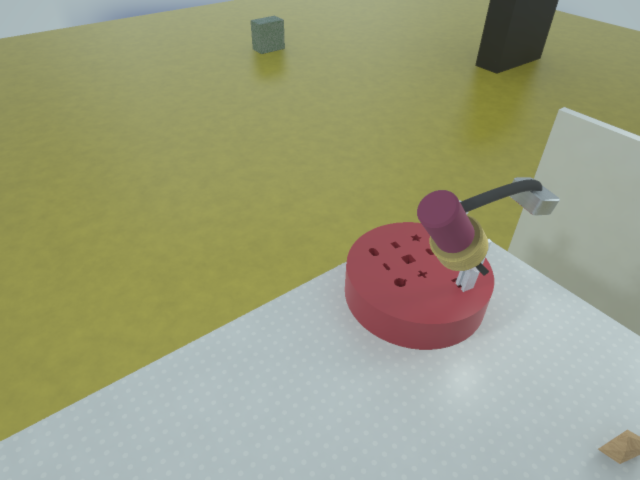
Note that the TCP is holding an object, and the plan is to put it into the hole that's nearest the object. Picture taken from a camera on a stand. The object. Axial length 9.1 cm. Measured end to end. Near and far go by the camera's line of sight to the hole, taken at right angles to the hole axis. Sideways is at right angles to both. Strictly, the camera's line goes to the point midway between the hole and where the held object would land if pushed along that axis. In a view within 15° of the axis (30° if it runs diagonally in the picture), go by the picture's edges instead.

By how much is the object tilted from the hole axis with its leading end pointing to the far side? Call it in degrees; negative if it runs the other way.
4

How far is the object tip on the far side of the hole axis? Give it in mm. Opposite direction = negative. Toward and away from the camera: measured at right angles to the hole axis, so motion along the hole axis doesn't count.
-7

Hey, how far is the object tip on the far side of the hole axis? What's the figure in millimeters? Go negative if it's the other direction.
-7

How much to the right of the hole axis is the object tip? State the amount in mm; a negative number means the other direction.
7

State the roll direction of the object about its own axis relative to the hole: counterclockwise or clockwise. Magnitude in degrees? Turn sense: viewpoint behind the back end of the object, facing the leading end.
Unclear from this view: probably between 23° clockwise and 5° counterclockwise. I'd look again from closer, or from another side.

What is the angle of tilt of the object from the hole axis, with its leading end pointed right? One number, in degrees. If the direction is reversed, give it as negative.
-3

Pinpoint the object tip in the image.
(464, 285)

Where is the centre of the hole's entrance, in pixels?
(459, 282)

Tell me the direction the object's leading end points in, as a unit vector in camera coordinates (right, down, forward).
[-0.03, 0.71, 0.71]

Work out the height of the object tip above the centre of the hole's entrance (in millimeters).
2

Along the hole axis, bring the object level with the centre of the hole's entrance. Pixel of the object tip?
(464, 286)
